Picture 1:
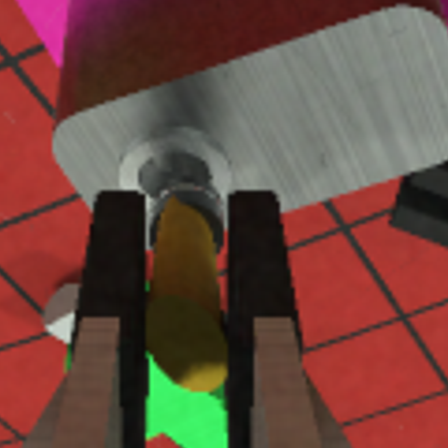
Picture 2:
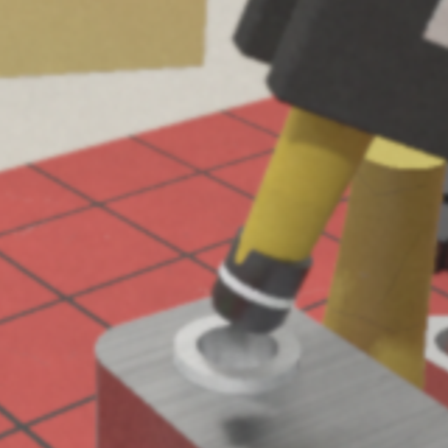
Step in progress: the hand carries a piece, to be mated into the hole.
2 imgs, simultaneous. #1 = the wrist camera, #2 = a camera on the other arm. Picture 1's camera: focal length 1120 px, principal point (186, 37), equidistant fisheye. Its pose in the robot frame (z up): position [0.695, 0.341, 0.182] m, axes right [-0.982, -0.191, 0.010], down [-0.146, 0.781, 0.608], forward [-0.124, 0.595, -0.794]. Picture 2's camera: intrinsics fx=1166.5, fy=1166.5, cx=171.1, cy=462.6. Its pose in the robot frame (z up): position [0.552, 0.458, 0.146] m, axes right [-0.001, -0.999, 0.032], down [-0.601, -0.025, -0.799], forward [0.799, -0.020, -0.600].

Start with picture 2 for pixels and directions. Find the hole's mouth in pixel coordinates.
(237, 345)

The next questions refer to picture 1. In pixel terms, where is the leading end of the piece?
(186, 204)

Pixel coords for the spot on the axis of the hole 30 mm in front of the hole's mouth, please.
(175, 354)

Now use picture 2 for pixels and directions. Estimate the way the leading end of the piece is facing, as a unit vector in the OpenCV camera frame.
[-0.37, 0.79, 0.50]

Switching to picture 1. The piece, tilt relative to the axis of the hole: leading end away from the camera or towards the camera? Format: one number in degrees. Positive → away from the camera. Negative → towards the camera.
20

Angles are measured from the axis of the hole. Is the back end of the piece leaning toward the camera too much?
Yes

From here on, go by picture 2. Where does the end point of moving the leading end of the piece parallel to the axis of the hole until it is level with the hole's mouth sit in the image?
(240, 352)

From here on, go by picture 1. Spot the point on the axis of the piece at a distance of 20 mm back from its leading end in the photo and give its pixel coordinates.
(186, 277)

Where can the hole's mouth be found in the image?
(174, 177)

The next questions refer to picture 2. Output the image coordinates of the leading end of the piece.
(242, 316)

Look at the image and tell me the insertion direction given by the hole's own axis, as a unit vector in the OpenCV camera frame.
[-0.03, 0.80, 0.60]

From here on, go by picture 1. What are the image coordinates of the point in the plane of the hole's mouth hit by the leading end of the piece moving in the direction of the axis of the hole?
(186, 178)

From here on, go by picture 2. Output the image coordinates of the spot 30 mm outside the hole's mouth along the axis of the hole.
(256, 104)

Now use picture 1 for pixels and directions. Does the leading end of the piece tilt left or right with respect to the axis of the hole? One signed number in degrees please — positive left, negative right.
0

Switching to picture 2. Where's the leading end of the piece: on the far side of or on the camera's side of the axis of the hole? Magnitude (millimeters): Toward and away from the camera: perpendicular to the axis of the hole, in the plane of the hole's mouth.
1.5 mm to the camera's side

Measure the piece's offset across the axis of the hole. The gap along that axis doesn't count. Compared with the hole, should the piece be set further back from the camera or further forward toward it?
Further back

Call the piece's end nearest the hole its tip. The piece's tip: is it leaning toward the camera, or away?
toward
